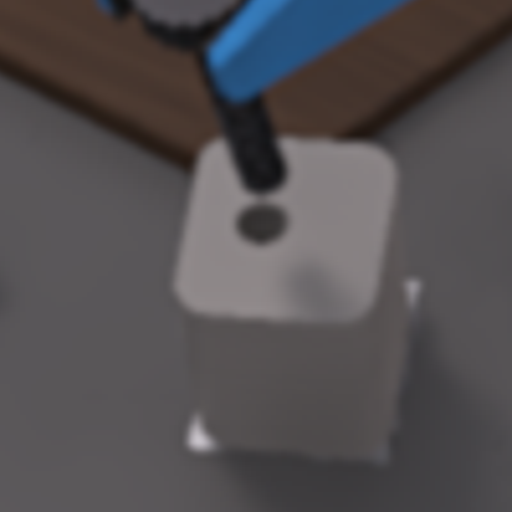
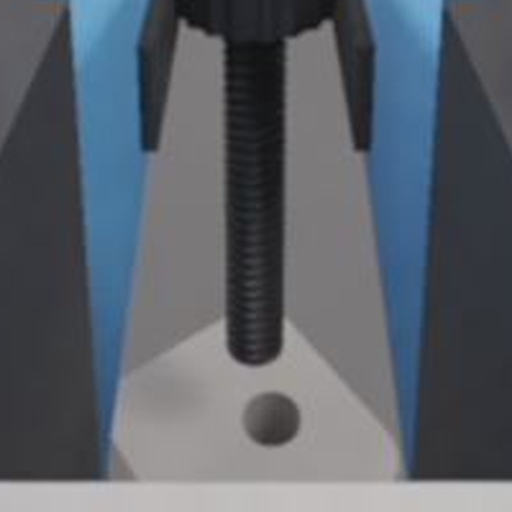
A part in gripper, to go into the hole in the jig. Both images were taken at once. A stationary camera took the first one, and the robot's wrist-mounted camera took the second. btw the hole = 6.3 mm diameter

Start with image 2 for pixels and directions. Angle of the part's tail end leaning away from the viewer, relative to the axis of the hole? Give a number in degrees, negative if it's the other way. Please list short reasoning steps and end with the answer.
If it were straight, the part would be seen about 39° from end-on
It's seen about 47° from end-on
Its tail end leans 47 - 39 = 8° away from the viewer, so its tip points toward the viewer
Answer: 8
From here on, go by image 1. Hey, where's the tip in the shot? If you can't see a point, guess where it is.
[264, 175]
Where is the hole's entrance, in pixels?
[262, 223]
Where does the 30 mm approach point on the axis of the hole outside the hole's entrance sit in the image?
[239, 62]
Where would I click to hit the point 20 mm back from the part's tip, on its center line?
[231, 83]
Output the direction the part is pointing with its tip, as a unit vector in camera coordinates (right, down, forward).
[0.22, 0.59, 0.78]
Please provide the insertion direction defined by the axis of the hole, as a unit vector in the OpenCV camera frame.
[0.12, 0.68, 0.73]
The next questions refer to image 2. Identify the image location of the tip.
[254, 346]
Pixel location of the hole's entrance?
[271, 418]
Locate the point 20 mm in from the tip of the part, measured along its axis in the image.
[254, 174]
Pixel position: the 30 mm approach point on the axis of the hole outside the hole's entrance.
[273, 202]
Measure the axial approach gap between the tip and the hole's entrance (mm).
10.8 mm
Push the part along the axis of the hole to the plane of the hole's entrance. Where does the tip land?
[255, 417]
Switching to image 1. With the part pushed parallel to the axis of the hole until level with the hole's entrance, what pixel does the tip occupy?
[271, 231]
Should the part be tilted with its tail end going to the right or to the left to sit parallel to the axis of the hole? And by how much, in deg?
right, 6°
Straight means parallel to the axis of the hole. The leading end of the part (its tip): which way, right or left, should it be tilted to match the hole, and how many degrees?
Left, 6°
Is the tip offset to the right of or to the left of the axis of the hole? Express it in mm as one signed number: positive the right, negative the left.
1.0
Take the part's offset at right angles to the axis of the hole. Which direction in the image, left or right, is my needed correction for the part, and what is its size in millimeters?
Left, 1.0 mm
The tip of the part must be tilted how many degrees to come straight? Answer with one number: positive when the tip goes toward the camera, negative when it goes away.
+5°
